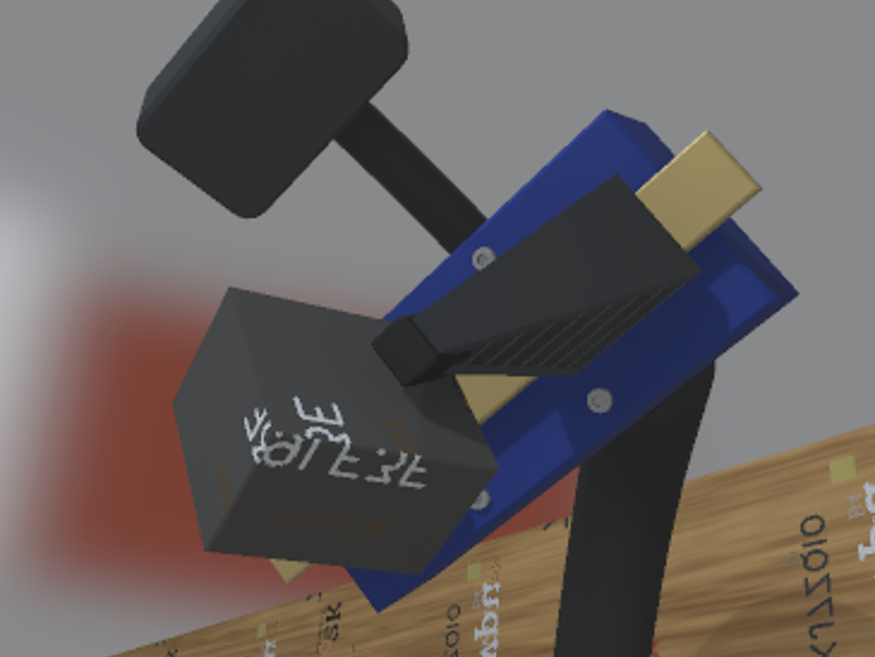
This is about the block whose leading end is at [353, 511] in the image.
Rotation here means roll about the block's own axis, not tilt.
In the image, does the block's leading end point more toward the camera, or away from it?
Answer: Toward

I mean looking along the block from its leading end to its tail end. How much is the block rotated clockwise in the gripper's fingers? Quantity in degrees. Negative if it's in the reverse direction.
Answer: -16.3
